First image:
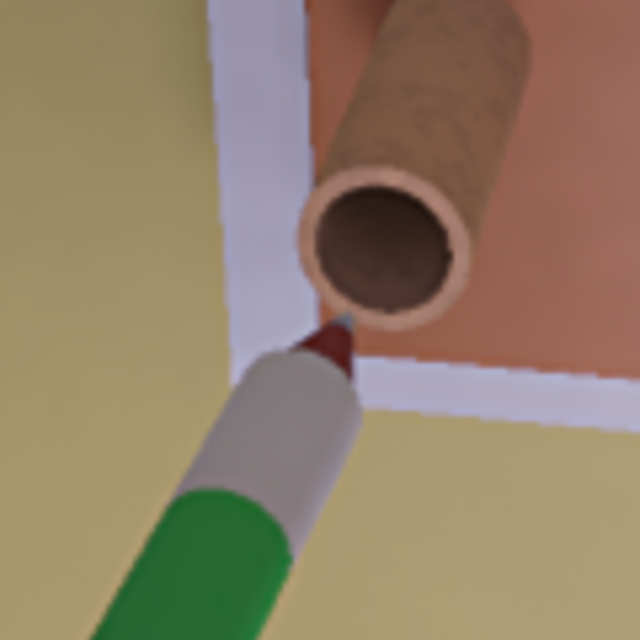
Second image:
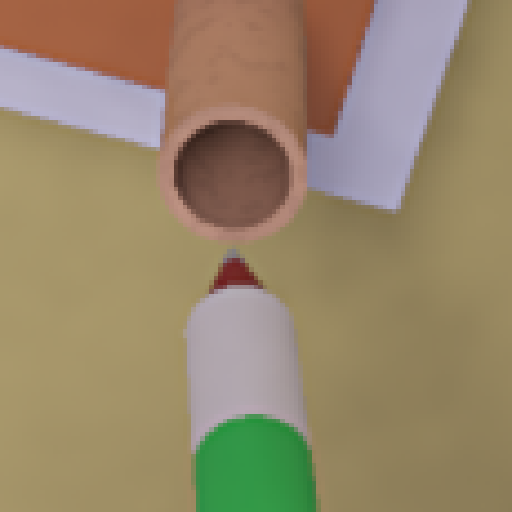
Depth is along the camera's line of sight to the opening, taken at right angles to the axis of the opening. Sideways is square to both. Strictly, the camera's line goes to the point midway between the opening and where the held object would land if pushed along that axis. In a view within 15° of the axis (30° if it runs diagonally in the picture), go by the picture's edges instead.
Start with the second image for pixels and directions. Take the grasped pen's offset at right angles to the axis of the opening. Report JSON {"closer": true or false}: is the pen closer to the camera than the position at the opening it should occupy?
{"closer": false}
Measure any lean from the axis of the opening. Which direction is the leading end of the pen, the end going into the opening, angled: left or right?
left
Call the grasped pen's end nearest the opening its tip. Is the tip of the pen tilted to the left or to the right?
The tip is tilted to the left.
